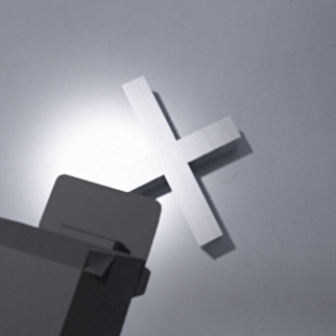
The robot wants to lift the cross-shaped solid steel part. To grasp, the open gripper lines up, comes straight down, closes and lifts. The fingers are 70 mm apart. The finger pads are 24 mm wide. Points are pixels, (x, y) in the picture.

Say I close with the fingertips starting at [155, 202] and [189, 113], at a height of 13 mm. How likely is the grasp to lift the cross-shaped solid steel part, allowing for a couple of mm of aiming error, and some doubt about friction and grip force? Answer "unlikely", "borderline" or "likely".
likely
